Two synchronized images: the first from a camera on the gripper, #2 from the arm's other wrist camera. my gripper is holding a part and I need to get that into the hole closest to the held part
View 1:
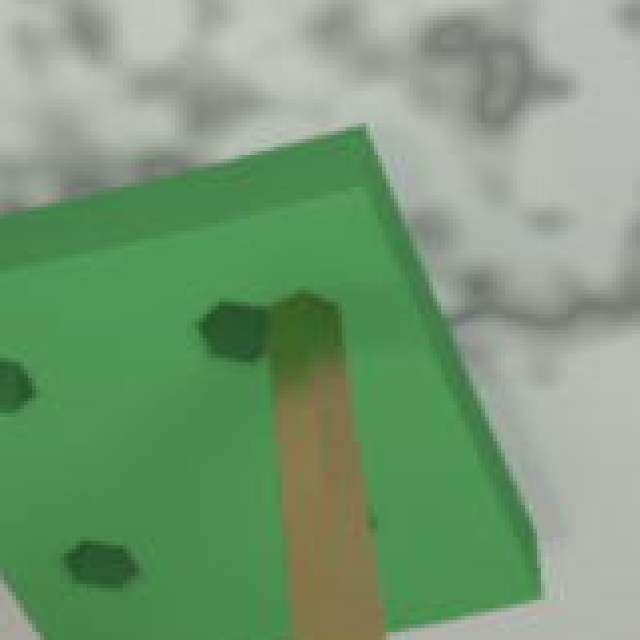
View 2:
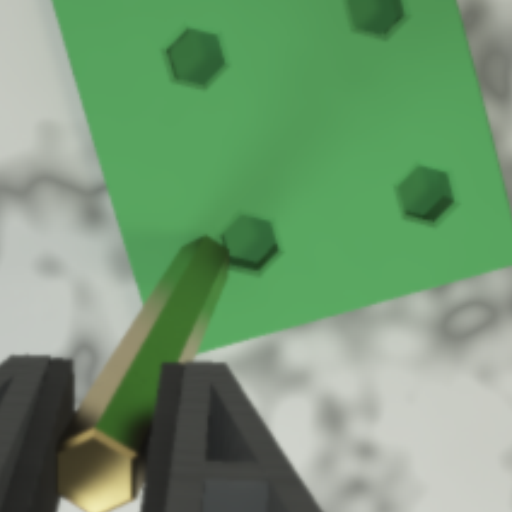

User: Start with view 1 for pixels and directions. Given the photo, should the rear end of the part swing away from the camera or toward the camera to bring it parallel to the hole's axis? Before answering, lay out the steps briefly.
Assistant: Tip at (302, 320)
30 mm back along its center line: (323, 508)
If it were straight, that would be at (293, 529)
The difference has a component of 21.1 px toward the camera
At about 7.89 px/mm, that's 21.1 / 7.89 = 2.7 mm
Its rear end leans asin(2.7 / 30) = 5° that way, so its tip points away from the camera
So: away
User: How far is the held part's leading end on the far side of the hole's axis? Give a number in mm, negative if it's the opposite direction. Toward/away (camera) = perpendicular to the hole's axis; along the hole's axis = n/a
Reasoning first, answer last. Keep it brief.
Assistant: Tip at (302, 320), hole at (239, 337)
Gap along the axis ≈ 0.6 mm
Pushed straight in, it lands at (302, 317)
Its miss has a component of 24.7 px toward the camera
Scale that way ≈ 7.54 px/mm
Offset = 24.7 / 7.54 = 3.3 mm
So: -3.3
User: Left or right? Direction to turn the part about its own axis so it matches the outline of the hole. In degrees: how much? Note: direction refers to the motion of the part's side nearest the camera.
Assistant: left, 19 degrees
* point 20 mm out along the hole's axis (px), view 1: (227, 470)
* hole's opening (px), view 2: (249, 243)
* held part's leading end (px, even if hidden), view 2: (205, 261)
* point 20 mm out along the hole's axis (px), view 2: (251, 263)
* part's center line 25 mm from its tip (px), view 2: (181, 305)
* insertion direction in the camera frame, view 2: [-0.04, -0.24, 0.97]
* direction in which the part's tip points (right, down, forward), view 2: [0.05, -0.31, 0.95]
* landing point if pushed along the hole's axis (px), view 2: (205, 260)
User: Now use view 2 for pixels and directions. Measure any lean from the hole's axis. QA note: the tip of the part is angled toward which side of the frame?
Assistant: Right
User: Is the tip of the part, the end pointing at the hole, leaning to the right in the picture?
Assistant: Yes
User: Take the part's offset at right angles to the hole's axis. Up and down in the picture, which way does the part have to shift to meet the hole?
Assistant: Up
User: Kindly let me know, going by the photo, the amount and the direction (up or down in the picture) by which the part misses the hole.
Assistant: Down, 2.5 mm
